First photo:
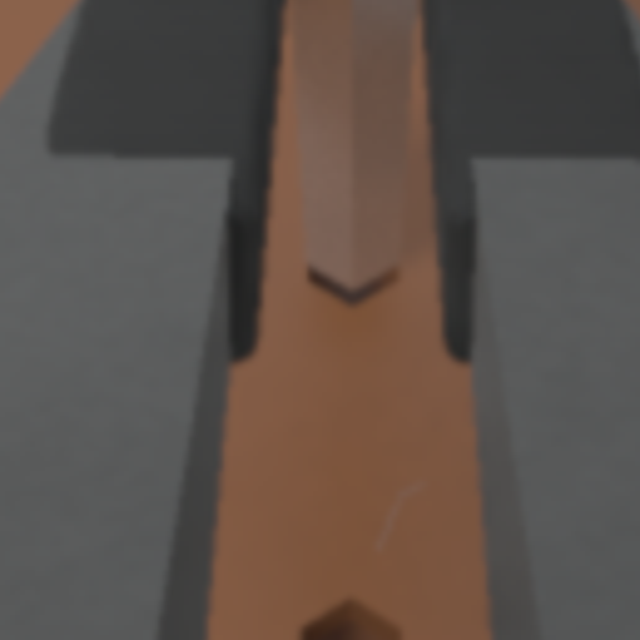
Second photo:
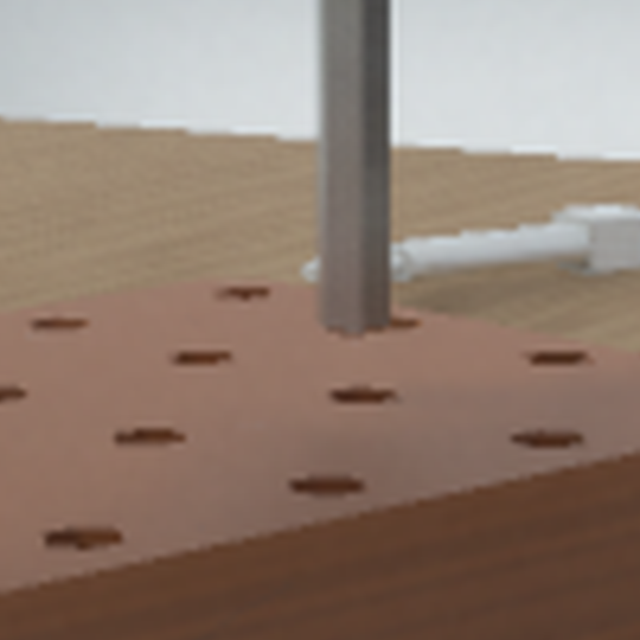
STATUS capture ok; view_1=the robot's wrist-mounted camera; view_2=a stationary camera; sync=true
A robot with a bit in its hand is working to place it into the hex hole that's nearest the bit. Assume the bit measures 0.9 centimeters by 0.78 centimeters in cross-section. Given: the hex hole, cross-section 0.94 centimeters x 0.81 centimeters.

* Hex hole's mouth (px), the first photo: [352, 254]
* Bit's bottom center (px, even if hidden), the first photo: [352, 239]
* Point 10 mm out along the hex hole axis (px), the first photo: [353, 215]
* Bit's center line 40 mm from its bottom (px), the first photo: [353, 31]
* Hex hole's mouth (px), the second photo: [363, 395]
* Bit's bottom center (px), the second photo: [353, 329]
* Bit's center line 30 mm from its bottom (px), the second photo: [354, 76]
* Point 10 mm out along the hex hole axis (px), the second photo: [363, 313]
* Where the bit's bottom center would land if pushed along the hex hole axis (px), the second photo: [353, 397]
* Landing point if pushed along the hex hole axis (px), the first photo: [352, 271]
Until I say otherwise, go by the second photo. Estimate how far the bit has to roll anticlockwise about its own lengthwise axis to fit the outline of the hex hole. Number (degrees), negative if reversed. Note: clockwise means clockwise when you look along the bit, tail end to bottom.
0
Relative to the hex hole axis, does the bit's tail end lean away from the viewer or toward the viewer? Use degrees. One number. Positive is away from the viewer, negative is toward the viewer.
0
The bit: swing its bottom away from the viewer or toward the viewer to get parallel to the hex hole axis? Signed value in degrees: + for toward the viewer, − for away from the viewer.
0
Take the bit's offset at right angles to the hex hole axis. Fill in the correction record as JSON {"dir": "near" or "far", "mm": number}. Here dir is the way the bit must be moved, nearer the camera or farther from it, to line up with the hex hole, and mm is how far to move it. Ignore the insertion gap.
{"dir": "far", "mm": 1}
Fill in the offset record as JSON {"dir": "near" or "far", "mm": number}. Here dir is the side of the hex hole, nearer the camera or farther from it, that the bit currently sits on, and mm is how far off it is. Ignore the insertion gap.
{"dir": "near", "mm": 1}
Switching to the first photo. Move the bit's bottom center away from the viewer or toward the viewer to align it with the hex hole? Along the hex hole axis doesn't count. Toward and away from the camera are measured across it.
Away
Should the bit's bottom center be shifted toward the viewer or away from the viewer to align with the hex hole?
Away
